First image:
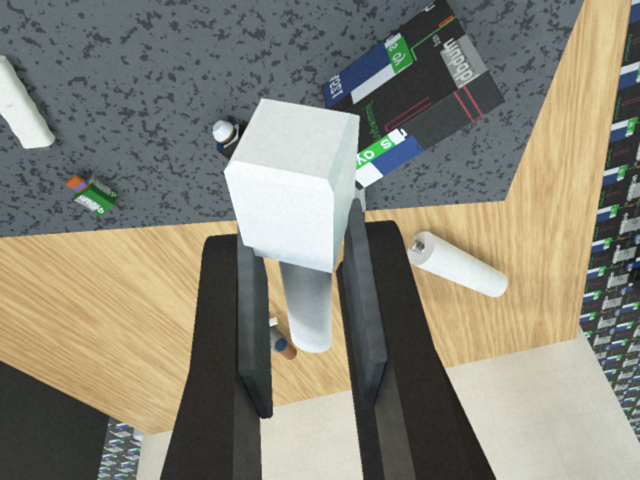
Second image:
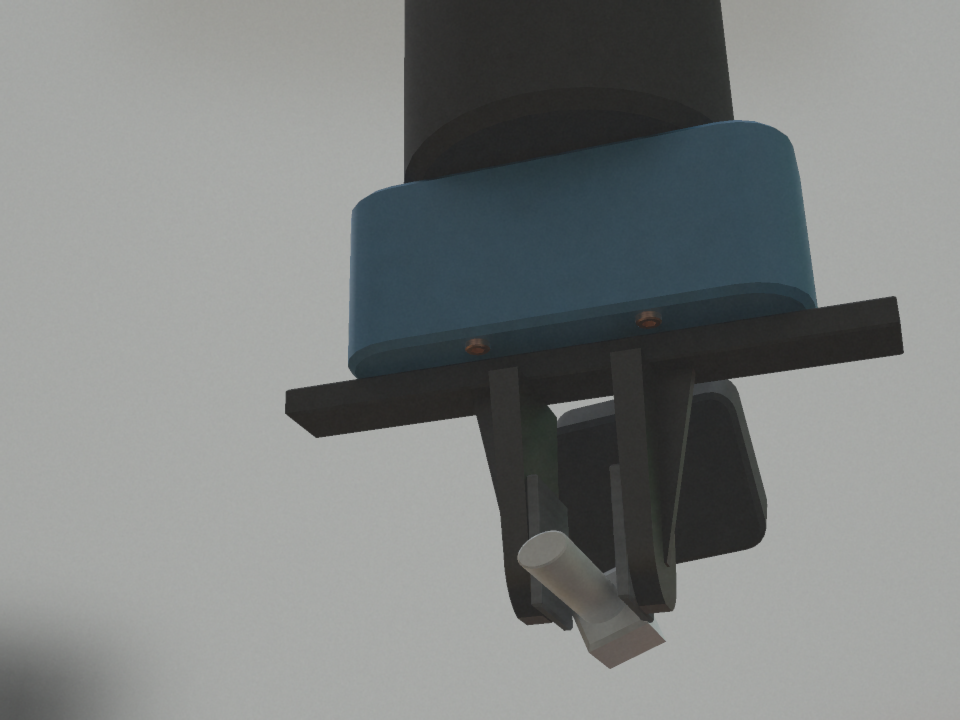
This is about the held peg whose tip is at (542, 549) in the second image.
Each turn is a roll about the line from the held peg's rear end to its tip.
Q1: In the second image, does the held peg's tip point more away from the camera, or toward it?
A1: toward

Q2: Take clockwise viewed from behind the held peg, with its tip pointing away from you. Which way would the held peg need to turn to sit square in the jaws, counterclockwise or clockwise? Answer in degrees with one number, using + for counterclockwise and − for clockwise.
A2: 21

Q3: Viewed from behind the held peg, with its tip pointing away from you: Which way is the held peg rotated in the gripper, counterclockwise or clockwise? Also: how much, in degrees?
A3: clockwise, 21°

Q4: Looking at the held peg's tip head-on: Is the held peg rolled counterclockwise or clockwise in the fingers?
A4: counterclockwise

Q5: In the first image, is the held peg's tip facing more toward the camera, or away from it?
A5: away

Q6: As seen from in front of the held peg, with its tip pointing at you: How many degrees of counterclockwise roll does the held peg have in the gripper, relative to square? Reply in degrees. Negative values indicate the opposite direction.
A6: 21
